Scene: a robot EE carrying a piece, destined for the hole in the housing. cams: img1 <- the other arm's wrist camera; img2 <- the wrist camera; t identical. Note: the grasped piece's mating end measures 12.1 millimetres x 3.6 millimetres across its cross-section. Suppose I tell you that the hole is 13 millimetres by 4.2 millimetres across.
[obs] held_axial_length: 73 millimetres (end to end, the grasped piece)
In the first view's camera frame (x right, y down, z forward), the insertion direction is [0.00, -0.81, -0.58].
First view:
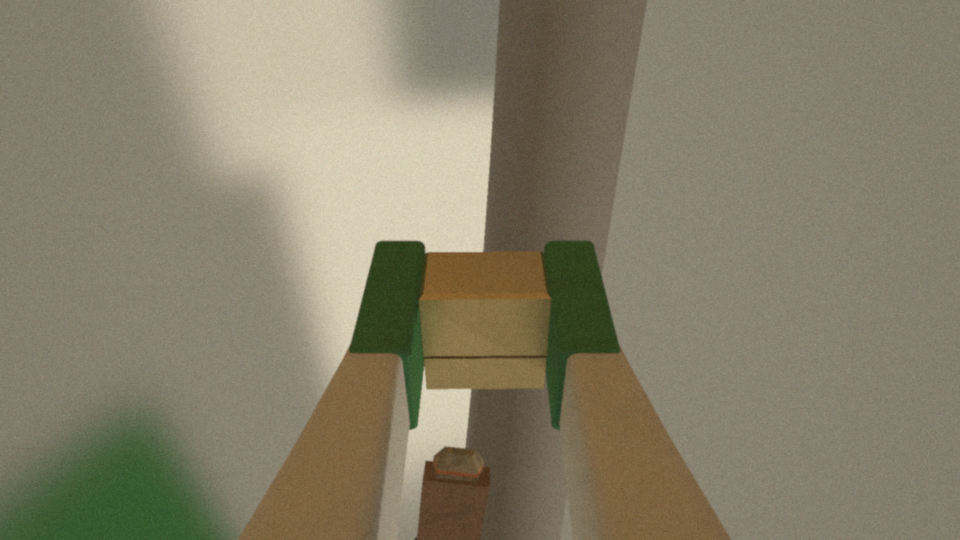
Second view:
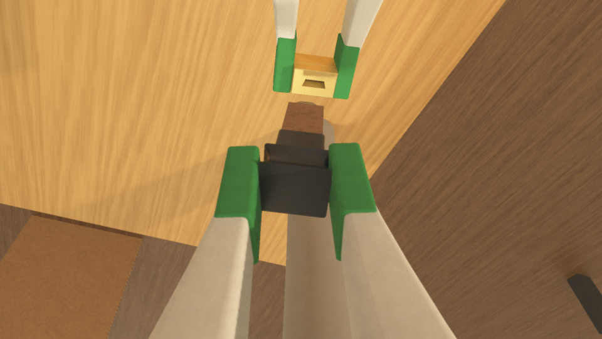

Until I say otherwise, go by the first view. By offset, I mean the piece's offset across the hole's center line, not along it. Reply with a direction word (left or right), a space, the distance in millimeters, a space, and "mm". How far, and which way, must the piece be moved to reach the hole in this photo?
right 5.8 mm
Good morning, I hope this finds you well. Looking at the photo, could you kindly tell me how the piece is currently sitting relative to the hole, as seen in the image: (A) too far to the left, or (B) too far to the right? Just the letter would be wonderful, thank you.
A
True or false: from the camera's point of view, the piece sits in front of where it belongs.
True
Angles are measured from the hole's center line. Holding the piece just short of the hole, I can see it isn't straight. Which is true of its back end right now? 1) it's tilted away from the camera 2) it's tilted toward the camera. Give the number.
2
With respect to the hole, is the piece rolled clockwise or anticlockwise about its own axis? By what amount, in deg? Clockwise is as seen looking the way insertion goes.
3° anticlockwise
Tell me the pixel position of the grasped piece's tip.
[460, 451]
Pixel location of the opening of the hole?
[484, 364]
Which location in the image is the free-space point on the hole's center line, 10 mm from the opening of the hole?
[484, 396]
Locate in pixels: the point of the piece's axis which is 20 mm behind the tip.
[452, 507]
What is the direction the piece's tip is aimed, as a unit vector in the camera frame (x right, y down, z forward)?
[0.12, -0.86, -0.50]
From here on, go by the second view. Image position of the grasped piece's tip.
[306, 103]
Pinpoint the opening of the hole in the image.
[314, 83]
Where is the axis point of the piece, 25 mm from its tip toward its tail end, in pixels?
[303, 125]
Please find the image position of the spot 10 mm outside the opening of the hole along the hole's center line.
[315, 92]
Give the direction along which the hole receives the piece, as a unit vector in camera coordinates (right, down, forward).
[-0.04, -0.60, 0.80]
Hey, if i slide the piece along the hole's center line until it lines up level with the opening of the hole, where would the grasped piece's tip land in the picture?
[303, 80]
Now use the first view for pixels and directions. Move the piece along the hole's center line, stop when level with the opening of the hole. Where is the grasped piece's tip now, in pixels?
[456, 369]
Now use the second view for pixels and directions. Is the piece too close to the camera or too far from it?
Too close
